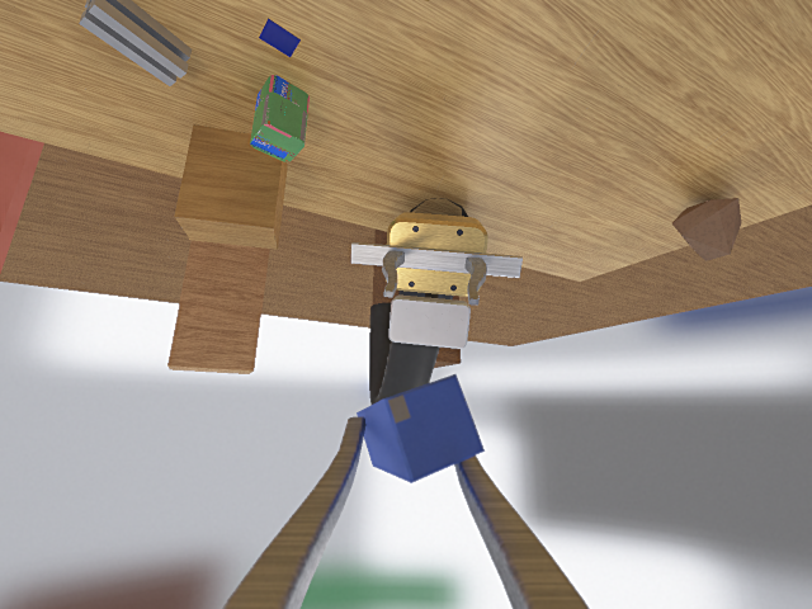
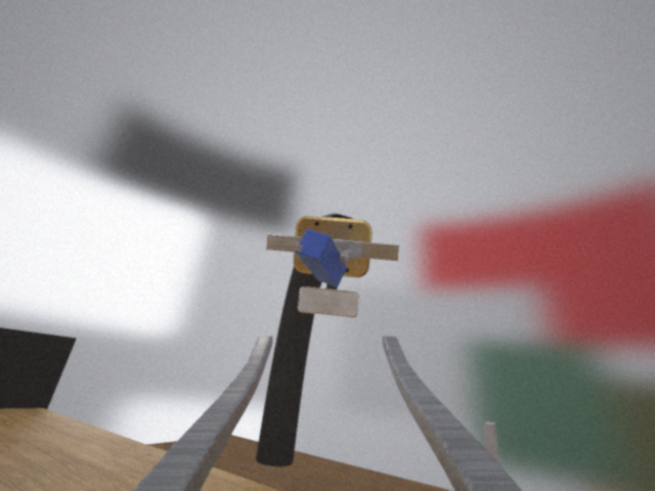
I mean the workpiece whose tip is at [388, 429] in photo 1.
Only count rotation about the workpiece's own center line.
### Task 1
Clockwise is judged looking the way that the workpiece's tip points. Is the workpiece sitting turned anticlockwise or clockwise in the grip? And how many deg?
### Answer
20 degrees anticlockwise
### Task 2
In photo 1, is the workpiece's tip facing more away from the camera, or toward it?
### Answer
away
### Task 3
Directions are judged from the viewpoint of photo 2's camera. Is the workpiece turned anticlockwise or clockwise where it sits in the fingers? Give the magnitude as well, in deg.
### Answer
20 degrees clockwise
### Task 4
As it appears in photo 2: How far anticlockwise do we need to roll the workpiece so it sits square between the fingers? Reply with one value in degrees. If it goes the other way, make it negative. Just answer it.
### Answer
20
